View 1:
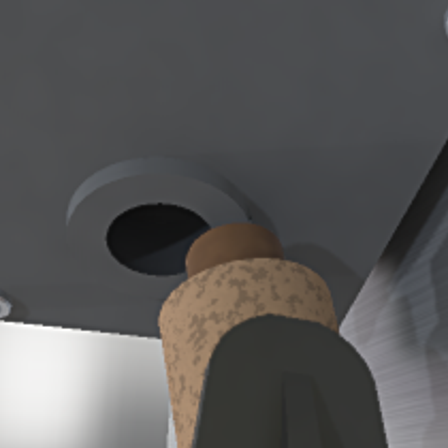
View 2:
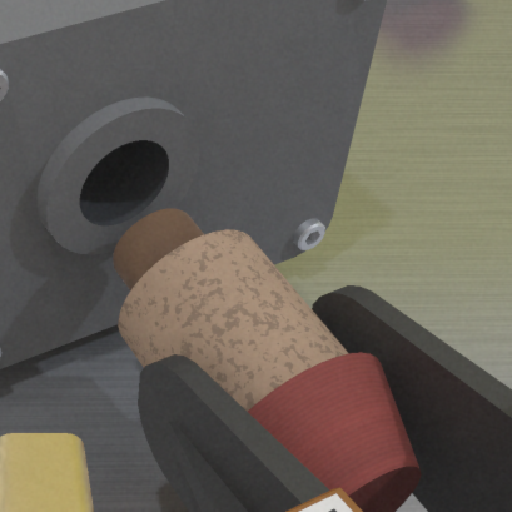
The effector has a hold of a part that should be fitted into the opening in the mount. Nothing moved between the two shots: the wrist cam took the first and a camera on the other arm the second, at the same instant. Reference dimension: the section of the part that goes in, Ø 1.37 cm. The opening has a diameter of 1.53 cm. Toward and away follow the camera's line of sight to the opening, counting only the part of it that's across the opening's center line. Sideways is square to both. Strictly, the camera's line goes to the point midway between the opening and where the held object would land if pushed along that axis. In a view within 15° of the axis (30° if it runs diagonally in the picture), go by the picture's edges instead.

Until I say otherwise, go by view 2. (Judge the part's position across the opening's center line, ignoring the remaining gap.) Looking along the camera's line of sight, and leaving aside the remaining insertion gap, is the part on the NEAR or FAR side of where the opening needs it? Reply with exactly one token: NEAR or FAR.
FAR
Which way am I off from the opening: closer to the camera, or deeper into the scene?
Deeper into the scene.
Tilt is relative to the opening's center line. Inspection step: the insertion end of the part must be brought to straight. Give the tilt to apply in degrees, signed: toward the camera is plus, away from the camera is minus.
-5°
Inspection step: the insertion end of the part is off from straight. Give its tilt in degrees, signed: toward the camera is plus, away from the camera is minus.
5°
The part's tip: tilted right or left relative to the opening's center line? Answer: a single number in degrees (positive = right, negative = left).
3
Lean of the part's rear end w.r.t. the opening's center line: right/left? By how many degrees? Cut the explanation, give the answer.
Left, 3 degrees
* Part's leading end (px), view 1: (233, 254)
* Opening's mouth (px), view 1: (160, 241)
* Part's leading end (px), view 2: (150, 240)
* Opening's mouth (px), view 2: (125, 183)
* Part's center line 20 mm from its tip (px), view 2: (225, 338)
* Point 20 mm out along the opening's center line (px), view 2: (202, 269)
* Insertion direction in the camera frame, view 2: [-0.48, -0.57, 0.67]
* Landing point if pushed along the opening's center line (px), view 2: (138, 226)
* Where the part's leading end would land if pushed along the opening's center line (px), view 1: (232, 235)
